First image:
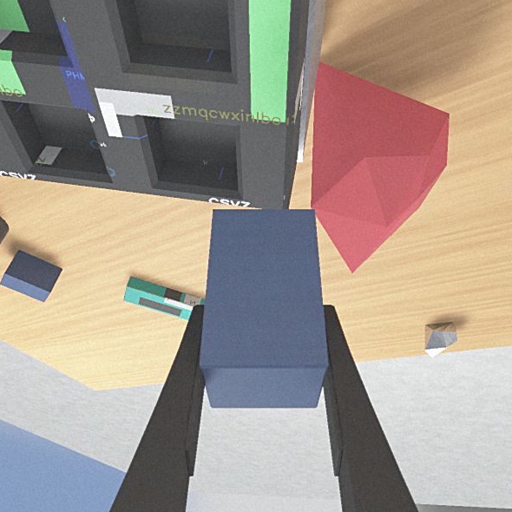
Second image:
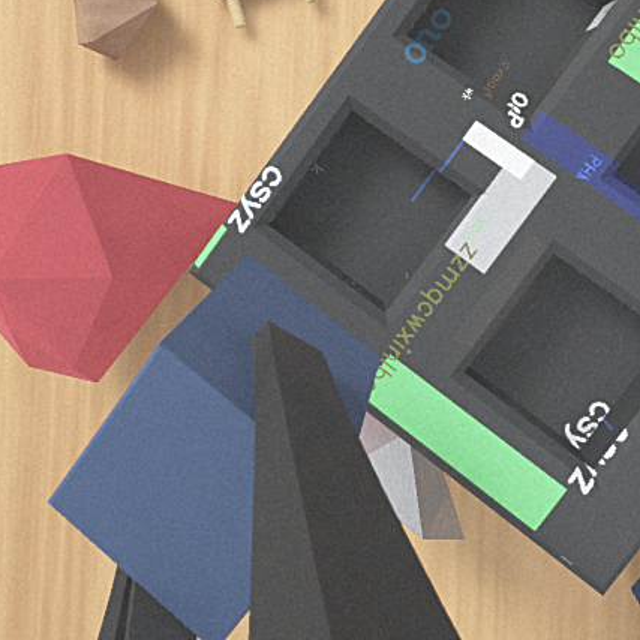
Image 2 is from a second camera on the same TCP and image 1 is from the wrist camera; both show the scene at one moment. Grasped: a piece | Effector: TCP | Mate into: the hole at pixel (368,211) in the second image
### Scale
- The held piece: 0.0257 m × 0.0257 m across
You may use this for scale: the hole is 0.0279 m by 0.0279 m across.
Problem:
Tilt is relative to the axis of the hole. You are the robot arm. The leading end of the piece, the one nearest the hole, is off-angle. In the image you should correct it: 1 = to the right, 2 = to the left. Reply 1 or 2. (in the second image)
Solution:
2
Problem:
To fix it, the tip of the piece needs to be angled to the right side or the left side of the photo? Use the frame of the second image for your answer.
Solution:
It needs to be angled to the left side.
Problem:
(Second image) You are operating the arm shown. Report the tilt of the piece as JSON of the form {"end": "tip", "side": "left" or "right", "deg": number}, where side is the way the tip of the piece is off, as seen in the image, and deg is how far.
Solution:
{"end": "tip", "side": "right", "deg": 7}
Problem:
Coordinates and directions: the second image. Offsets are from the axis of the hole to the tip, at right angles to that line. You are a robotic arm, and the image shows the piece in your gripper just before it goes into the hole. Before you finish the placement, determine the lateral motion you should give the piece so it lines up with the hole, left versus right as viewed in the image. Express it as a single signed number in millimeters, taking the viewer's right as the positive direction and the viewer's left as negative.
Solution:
+15.9 mm
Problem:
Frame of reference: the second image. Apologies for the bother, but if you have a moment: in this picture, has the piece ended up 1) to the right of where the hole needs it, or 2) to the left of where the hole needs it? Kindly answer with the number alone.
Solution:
2
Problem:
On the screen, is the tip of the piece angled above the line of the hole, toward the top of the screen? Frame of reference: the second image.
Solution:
Yes
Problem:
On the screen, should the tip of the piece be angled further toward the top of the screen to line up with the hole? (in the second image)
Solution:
No
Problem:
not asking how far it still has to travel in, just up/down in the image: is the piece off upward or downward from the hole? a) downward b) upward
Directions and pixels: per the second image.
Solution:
a
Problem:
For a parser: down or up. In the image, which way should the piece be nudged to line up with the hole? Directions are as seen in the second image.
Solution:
up
